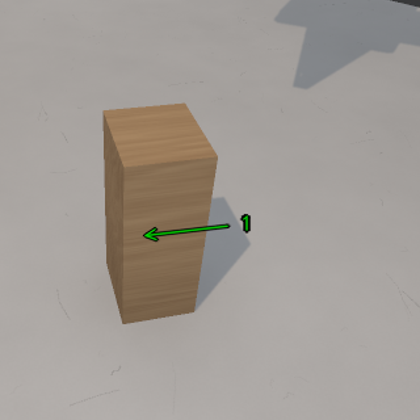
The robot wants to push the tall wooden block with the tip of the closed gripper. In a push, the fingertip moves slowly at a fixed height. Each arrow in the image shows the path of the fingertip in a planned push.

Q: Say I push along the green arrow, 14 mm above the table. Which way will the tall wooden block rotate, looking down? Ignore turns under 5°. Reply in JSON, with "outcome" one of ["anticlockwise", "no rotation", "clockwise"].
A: {"outcome": "anticlockwise"}
